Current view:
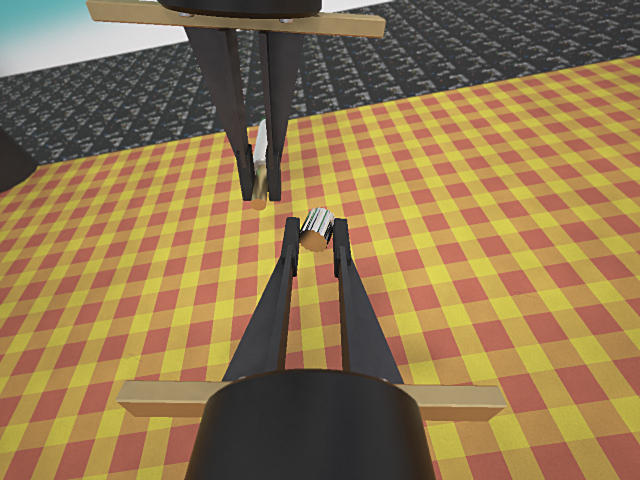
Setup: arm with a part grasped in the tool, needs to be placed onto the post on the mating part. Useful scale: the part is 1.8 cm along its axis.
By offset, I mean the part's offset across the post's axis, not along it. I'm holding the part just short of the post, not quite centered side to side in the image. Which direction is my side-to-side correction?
Leftward.
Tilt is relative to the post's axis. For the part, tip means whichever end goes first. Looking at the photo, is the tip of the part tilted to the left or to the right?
To the right.
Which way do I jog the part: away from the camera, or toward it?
toward
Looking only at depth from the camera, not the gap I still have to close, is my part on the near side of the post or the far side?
It's on the far side.
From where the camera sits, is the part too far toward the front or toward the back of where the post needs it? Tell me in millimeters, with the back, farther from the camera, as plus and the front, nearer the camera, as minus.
+4 mm
